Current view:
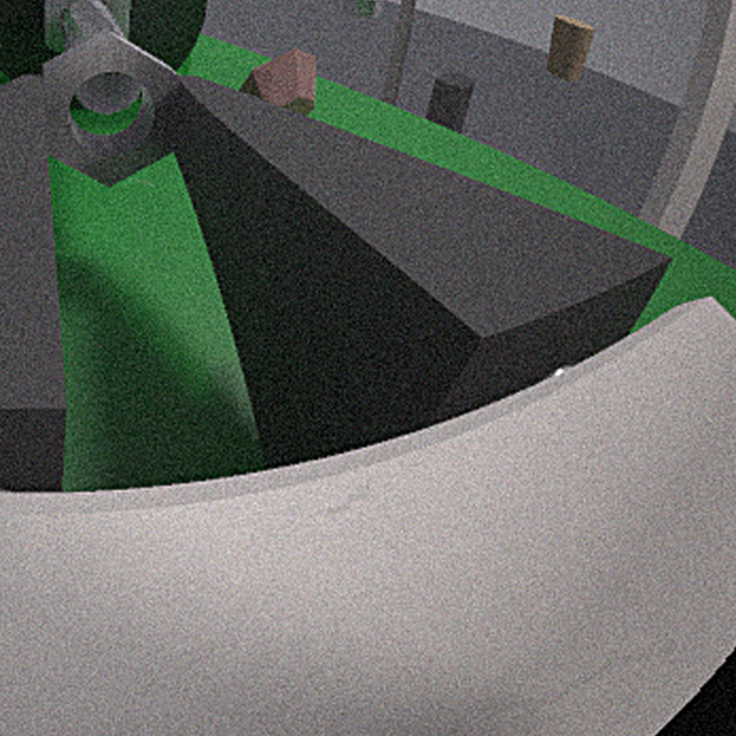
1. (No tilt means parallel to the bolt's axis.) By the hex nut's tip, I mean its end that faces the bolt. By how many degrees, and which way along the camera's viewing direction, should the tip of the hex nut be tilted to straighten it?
11° toward the camera

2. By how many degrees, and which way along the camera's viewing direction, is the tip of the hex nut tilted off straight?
11° away from the camera

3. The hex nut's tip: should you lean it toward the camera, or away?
toward

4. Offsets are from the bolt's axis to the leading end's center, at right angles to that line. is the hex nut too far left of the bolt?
yes

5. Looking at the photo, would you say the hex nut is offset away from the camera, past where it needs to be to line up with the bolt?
Yes

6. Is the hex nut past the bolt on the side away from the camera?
Yes
